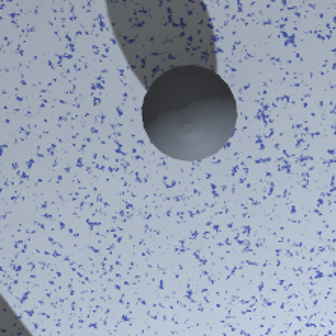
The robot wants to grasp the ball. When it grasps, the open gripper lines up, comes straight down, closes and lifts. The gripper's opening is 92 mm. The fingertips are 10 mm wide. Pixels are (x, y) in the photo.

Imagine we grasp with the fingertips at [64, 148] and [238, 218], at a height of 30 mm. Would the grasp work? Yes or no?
No
